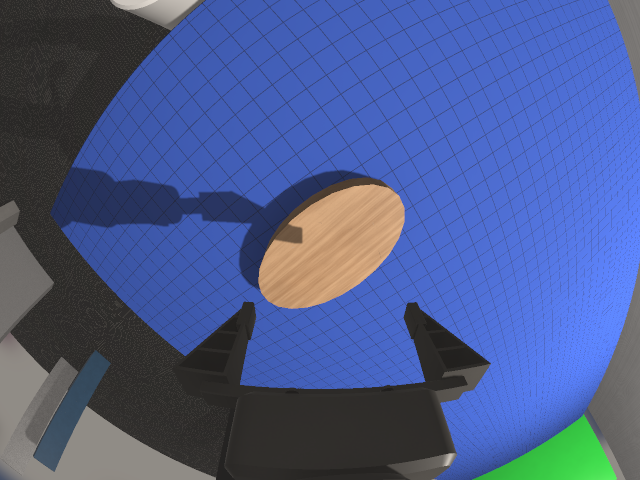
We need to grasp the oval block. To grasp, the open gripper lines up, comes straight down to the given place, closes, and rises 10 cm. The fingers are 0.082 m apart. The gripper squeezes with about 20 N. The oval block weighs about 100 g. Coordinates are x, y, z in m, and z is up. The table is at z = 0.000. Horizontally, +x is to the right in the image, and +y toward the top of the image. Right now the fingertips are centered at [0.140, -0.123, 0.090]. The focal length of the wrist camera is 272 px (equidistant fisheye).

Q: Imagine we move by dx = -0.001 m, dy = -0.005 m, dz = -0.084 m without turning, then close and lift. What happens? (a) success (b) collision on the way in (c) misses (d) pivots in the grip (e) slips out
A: b
